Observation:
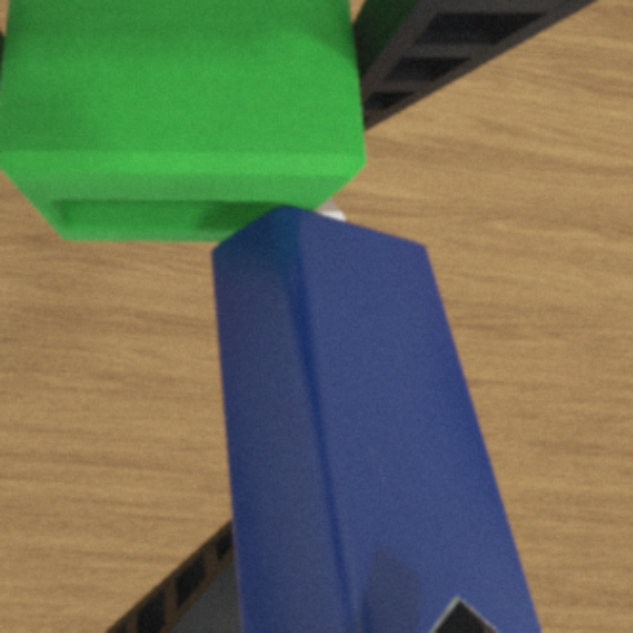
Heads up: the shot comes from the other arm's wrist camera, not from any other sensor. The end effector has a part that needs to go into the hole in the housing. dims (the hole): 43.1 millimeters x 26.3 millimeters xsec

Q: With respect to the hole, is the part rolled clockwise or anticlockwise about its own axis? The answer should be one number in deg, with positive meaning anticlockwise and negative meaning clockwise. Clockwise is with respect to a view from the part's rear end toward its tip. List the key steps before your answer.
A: Across its tip, its midline runs from [283, 264] to [359, 224]
Matched to the hole, that would run from [306, 266] to [333, 221]
So it's rolled about 30° clockwise
Final answer: -30
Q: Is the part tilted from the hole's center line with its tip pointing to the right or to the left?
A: Left
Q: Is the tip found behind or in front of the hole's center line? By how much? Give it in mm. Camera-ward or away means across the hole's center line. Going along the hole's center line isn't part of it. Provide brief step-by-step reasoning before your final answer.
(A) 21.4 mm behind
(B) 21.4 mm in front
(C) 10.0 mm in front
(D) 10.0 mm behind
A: Tip at [318, 246], hole at [168, 217]
Gap along the axis ≈ 4.5 mm
Pushed straight in, it lands at [317, 224]
Its miss has a component of 10.3 px away from the viewer
Scale that way ≈ 1.03 px/mm
Offset = 10.3 / 1.03 = 10.0 mm
Final answer: D
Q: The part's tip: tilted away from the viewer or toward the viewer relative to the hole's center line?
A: Away
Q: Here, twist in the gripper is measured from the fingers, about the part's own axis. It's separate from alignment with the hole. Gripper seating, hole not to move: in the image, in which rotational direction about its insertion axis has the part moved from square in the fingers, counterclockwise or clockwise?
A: Clockwise
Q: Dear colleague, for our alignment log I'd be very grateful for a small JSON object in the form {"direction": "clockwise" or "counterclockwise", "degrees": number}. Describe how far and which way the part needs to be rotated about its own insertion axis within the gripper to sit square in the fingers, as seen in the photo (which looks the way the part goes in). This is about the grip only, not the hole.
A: {"direction": "counterclockwise", "degrees": 31}
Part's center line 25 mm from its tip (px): [343, 374]
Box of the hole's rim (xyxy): [43, 200, 295, 231]
